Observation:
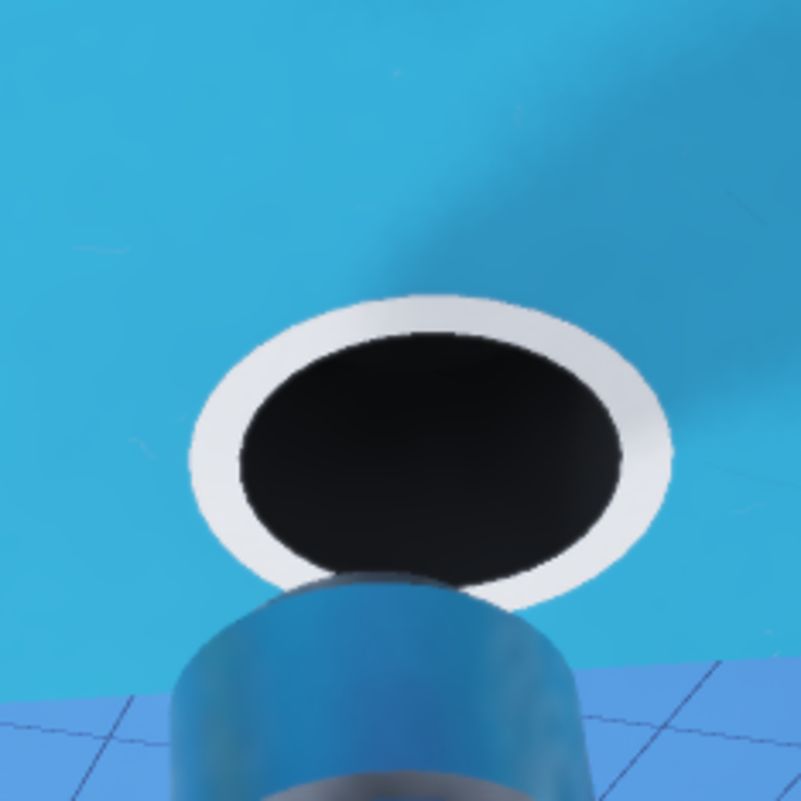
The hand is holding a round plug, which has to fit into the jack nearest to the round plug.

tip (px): [368, 663]
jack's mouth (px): [429, 465]
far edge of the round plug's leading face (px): [375, 749]
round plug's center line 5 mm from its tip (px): [377, 764]
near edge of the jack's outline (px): [422, 331]
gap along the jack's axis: 11.9 mm
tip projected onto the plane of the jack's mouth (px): [357, 447]
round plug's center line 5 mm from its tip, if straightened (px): [373, 764]
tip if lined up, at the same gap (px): [446, 682]
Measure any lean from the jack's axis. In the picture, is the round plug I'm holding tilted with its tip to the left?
Yes
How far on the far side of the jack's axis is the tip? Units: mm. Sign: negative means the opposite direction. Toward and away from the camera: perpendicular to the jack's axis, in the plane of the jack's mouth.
-1.5
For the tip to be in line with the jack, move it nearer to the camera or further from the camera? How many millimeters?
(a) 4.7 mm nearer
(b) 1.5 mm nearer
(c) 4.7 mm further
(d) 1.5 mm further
d
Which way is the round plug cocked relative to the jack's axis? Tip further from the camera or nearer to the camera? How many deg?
0°
